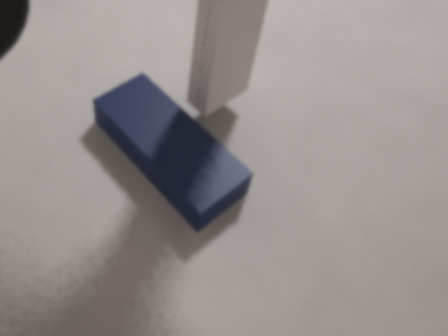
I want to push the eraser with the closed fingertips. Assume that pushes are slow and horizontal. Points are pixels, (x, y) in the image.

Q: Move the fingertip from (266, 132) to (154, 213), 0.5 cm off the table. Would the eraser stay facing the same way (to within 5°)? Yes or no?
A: No

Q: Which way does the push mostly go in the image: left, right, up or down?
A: left
